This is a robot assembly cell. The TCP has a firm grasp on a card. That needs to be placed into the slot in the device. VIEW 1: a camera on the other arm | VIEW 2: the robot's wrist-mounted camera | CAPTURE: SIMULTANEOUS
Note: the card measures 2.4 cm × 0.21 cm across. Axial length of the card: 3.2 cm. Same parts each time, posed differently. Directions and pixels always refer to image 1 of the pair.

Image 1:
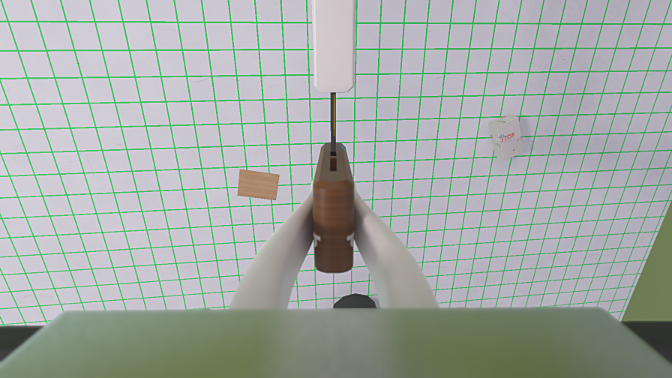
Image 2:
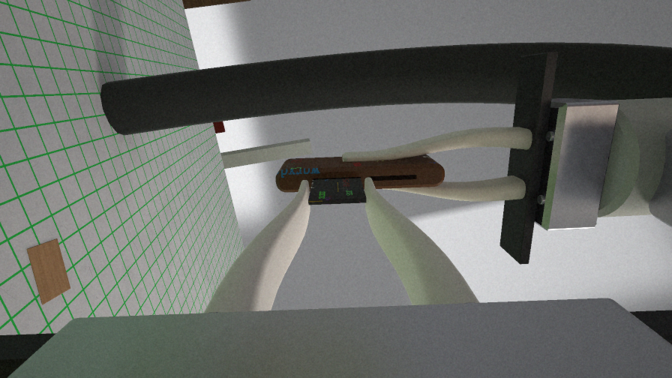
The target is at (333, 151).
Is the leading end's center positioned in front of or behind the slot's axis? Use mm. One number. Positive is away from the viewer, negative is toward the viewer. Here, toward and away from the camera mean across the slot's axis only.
0.0

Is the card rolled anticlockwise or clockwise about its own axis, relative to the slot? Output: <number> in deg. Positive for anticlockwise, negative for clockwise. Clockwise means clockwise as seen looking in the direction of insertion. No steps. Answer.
0

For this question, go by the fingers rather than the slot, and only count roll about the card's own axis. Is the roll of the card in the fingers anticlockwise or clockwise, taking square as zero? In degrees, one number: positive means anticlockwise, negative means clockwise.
0

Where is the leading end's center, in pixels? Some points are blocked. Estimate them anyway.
(333, 147)

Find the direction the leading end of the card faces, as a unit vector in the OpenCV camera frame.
[0.00, 0.96, 0.26]

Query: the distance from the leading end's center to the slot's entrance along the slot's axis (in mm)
1.7

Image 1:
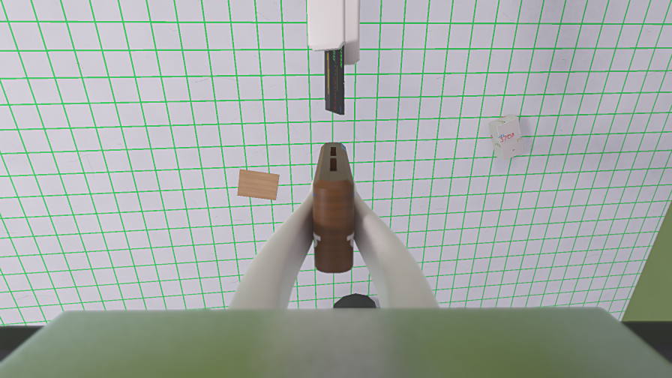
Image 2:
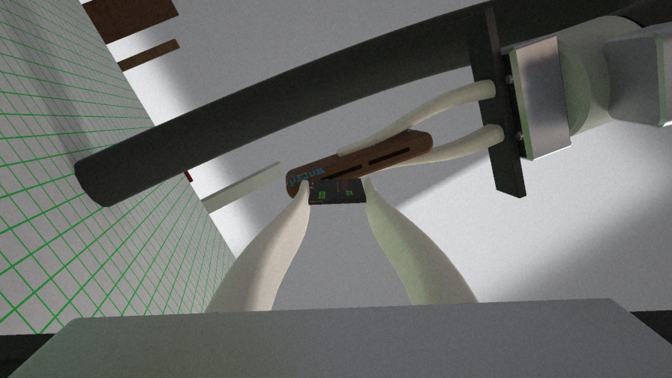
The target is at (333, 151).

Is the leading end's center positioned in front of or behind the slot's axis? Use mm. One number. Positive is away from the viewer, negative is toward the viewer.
+4.9

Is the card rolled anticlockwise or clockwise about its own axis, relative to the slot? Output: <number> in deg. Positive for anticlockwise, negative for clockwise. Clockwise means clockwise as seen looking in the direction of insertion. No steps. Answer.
-16

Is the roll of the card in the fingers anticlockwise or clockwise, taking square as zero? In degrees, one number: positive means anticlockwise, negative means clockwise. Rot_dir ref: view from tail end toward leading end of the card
0

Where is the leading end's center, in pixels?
(335, 112)

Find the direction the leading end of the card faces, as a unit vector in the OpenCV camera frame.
[0.01, 0.99, 0.12]

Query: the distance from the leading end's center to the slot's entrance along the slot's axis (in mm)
16.1

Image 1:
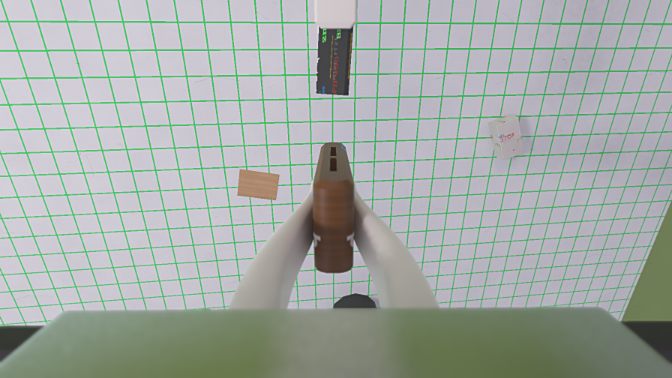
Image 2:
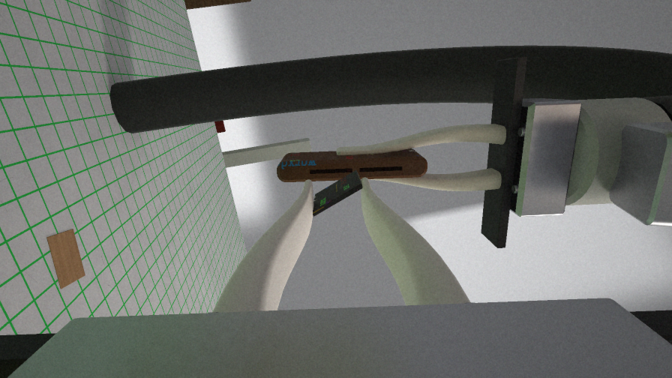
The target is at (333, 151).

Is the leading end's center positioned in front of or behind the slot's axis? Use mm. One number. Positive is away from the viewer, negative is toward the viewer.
-2.9

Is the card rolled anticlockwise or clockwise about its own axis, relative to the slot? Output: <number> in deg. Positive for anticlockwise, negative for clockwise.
+29

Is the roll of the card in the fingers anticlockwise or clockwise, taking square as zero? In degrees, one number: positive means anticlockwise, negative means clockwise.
+29

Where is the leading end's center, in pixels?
(331, 94)

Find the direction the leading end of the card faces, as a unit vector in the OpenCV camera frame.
[-0.06, 0.96, 0.26]

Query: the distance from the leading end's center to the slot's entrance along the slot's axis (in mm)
23.7

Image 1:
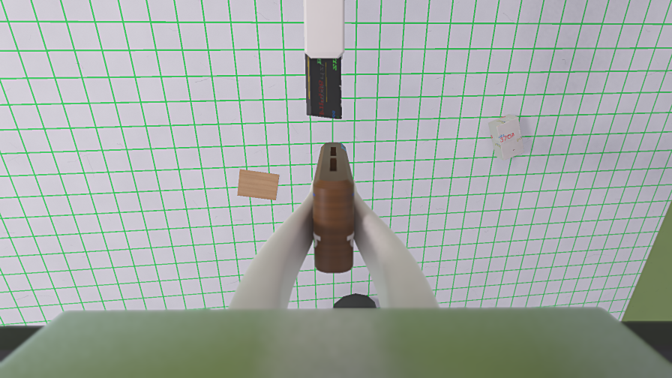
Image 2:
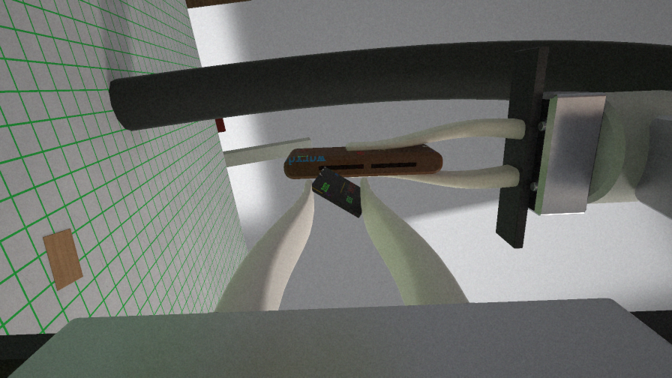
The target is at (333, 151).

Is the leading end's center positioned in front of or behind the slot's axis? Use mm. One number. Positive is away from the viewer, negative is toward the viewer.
-1.2

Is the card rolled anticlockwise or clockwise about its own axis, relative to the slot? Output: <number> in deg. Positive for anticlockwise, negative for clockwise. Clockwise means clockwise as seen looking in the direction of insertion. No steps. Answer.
-32

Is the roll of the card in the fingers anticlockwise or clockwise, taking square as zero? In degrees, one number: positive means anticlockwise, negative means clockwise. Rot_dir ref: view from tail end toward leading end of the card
-31

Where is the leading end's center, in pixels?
(325, 117)

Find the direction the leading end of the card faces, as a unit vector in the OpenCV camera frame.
[0.02, 0.99, 0.11]

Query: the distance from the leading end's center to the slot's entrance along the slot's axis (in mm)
14.5

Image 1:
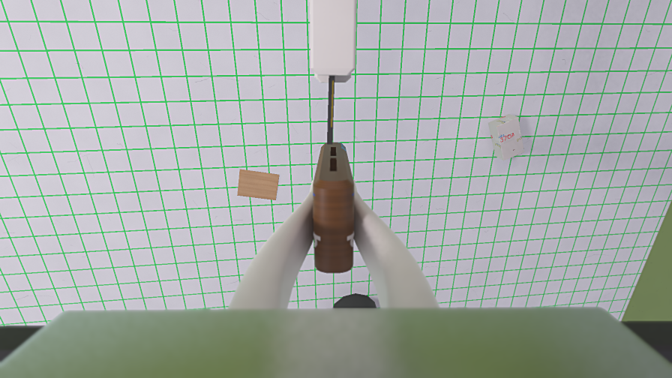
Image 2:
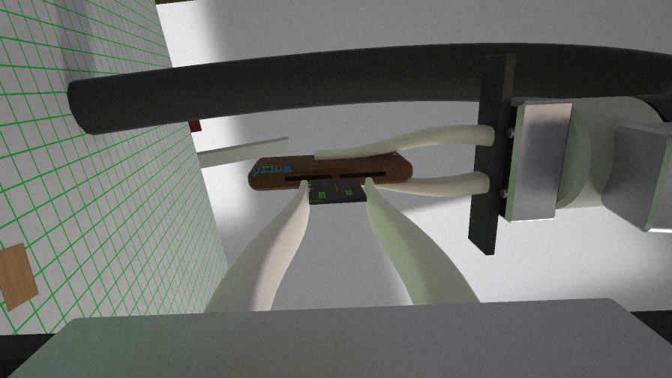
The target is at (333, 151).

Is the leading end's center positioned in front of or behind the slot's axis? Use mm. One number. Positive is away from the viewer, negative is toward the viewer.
-12.6

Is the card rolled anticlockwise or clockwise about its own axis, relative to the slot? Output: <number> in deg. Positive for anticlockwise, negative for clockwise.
0

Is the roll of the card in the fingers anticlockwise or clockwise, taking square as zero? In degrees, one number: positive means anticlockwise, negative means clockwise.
0

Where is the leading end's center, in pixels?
(330, 140)

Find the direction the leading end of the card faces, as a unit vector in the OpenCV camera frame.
[-0.03, 0.96, 0.27]

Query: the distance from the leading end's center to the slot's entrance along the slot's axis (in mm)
6.4
